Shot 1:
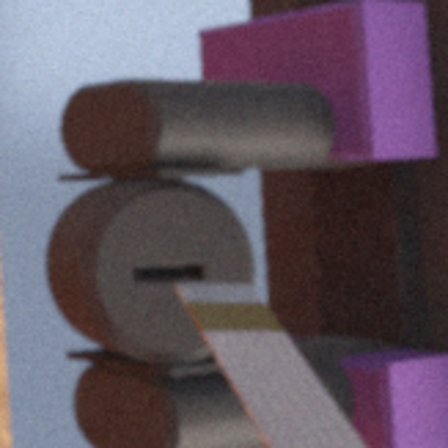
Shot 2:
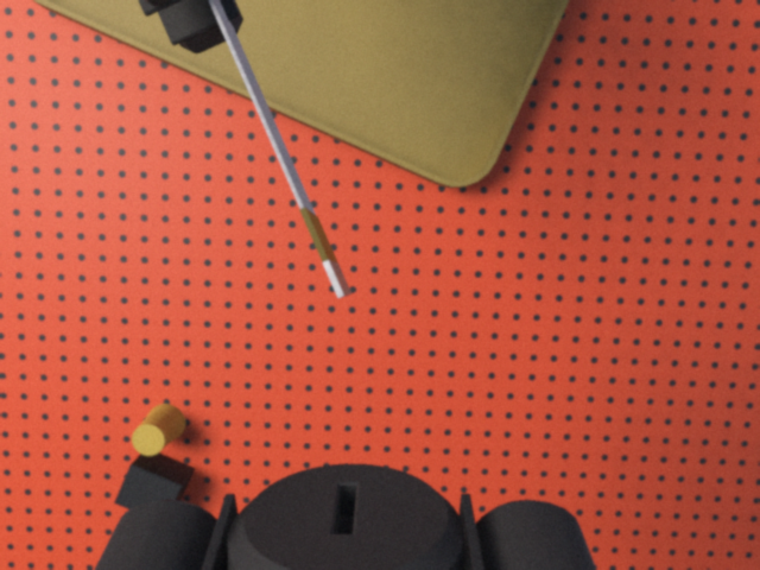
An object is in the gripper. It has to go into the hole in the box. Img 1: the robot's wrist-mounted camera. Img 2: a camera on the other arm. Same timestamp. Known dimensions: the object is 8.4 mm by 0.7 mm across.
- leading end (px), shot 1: (213, 287)
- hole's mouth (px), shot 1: (168, 272)
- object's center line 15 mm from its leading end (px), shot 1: (260, 358)
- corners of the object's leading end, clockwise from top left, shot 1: (176, 283), (251, 285), (250, 290), (175, 289)
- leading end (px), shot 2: (345, 295)
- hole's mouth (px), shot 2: (345, 505)
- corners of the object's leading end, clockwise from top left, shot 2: (338, 298), (344, 295), (352, 294), (346, 296)
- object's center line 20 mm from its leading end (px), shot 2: (273, 131)
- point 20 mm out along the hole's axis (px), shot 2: (344, 323)
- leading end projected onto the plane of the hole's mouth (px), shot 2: (347, 484)
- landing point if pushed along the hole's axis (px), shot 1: (135, 275)

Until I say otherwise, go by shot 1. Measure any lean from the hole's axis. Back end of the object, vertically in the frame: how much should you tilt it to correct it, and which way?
25°, up

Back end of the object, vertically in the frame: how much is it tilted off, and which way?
25°, down

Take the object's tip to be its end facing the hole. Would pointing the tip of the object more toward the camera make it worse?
No

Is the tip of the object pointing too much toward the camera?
No

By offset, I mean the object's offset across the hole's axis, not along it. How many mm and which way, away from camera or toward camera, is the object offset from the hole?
4.4 mm toward the camera.

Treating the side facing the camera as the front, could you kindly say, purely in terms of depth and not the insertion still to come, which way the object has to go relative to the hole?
Toward the back

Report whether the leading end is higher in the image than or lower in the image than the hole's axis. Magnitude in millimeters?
0.9 mm lower

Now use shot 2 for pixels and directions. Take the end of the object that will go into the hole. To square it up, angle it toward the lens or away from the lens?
Away from the lens

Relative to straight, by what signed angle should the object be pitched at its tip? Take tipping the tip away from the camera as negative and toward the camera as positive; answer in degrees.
-10°
